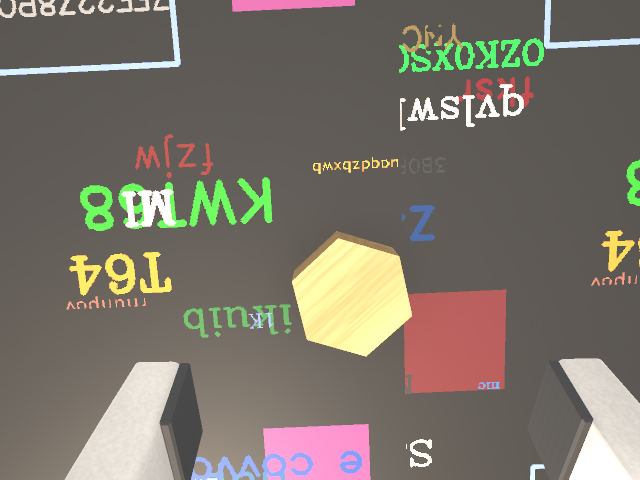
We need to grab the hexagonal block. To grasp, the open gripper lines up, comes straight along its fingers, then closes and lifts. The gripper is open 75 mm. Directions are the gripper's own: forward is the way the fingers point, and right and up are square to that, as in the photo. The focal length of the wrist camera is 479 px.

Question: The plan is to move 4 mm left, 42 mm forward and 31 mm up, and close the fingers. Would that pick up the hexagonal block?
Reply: No

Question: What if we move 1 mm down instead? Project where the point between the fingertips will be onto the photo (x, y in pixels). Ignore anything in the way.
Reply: (366, 400)

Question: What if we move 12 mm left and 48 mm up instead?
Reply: (308, 199)

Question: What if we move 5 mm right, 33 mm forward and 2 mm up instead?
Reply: (374, 297)

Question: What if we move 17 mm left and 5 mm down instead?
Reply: (292, 411)

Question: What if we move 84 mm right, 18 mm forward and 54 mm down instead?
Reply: (626, 470)
